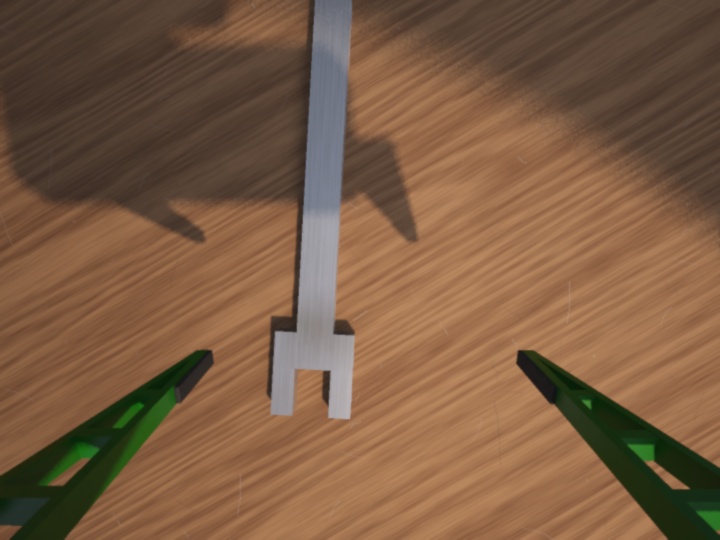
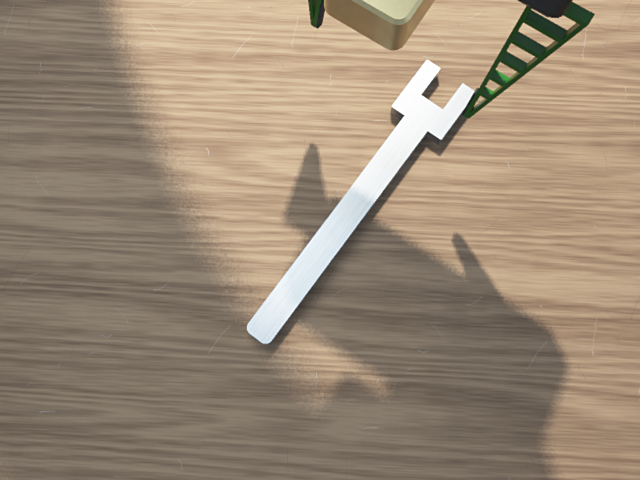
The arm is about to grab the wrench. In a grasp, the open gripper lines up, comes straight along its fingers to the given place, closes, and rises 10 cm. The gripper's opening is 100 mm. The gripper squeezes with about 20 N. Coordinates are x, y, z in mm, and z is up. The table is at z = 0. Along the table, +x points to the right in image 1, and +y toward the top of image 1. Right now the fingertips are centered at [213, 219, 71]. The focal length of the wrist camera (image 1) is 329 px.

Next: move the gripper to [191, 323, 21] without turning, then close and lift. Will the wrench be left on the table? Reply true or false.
true

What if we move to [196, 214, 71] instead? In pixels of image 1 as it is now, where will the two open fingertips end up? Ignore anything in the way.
[162, 371] and [463, 371]

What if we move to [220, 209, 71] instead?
[233, 385] and [536, 385]
